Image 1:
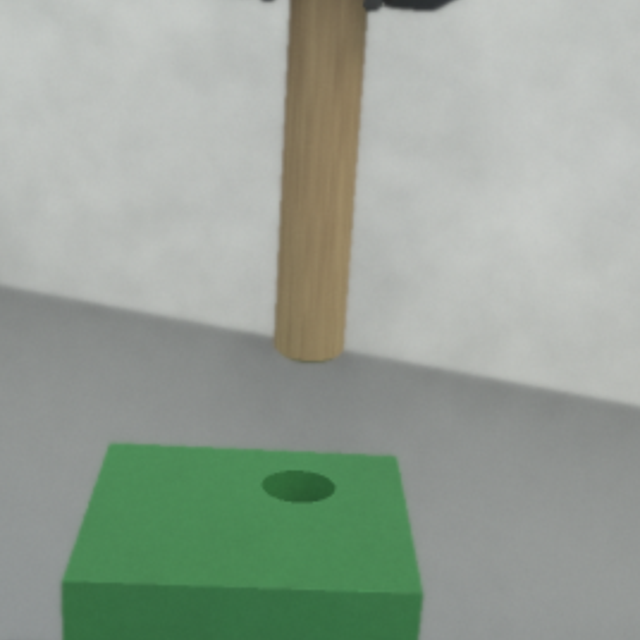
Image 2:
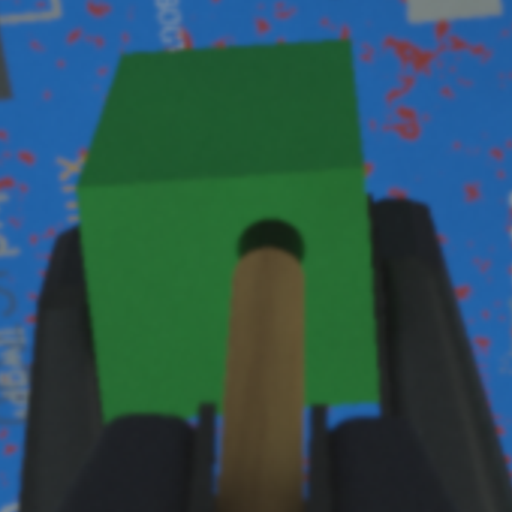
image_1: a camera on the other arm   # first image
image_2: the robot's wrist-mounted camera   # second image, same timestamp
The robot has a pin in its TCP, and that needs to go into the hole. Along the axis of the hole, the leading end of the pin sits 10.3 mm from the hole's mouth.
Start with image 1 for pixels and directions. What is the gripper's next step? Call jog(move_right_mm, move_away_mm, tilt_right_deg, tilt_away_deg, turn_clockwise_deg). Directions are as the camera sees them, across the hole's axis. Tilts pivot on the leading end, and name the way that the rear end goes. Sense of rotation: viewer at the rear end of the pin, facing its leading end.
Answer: jog(-0.1, -2.6, 0, 5, 0)
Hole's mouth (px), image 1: [298, 486]
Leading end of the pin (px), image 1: [308, 350]
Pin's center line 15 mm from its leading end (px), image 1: [319, 161]
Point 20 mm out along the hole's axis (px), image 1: [314, 235]
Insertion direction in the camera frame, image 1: [-0.08, 0.94, 0.33]
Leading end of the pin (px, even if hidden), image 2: [268, 276]
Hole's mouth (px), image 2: [270, 249]
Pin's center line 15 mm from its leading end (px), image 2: [264, 391]
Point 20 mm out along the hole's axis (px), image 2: [266, 368]
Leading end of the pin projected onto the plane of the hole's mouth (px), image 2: [270, 221]
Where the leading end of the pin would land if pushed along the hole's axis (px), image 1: [300, 472]
